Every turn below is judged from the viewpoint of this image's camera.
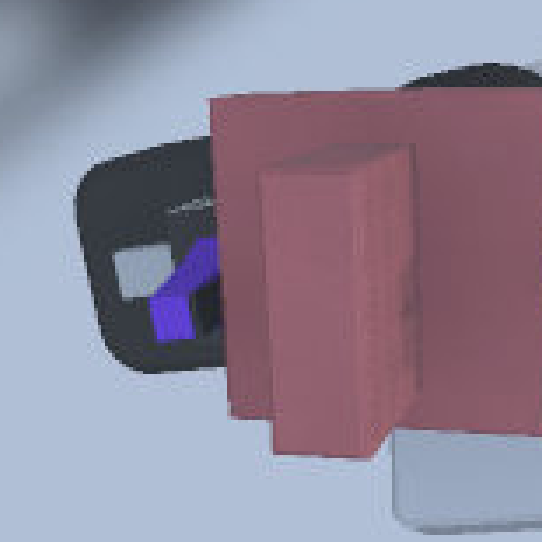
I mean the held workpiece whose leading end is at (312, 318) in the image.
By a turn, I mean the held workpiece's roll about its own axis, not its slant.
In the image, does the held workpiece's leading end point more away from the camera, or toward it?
toward
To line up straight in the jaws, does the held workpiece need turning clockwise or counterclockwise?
counterclockwise
